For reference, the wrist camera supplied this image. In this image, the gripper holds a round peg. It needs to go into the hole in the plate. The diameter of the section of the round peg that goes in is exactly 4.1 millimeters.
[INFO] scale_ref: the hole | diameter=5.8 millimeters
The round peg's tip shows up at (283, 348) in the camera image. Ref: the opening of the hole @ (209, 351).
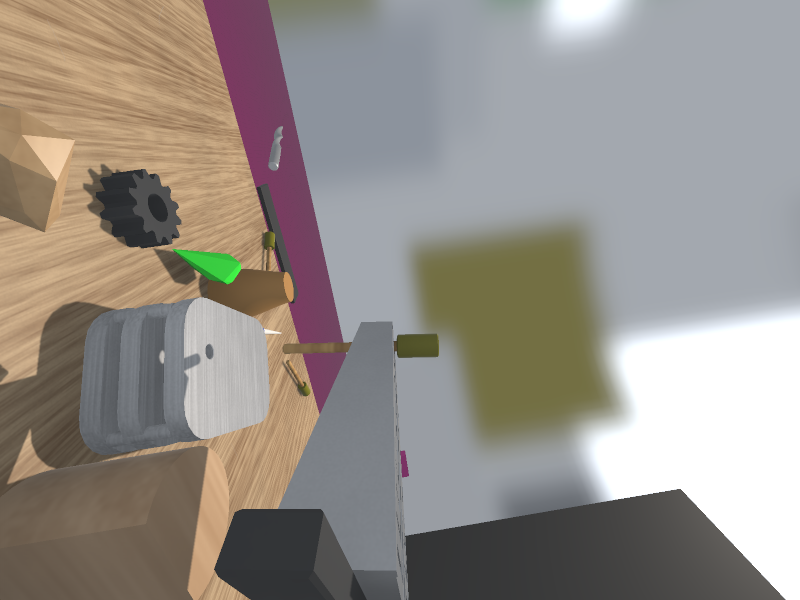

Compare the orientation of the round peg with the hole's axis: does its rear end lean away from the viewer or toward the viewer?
Toward

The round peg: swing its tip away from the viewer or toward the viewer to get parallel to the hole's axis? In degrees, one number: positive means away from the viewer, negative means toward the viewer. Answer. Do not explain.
-4.0

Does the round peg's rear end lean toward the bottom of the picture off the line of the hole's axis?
Yes

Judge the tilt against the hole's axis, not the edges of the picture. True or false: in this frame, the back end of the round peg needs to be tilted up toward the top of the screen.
True

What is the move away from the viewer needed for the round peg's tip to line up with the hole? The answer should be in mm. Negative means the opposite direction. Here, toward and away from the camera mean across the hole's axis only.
-3.1

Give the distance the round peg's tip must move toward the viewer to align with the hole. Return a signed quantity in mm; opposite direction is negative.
+3.1

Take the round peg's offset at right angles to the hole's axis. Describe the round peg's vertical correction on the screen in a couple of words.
Move it up

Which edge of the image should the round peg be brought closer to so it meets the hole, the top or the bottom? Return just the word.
top

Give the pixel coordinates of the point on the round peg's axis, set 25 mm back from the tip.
(344, 347)

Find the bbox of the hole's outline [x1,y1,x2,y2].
[205, 344, 213, 358]

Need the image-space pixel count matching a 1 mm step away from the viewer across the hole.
1.4

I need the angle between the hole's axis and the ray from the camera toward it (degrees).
61.3

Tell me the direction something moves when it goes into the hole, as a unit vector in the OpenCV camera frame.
[-0.99, 0.15, -0.03]

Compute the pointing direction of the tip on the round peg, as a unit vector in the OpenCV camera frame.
[-1.00, 0.03, 0.05]

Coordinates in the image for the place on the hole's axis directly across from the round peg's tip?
(280, 340)

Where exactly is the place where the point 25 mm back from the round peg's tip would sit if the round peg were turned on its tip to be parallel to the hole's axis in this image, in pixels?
(344, 339)

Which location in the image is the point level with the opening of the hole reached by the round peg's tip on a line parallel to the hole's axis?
(214, 359)
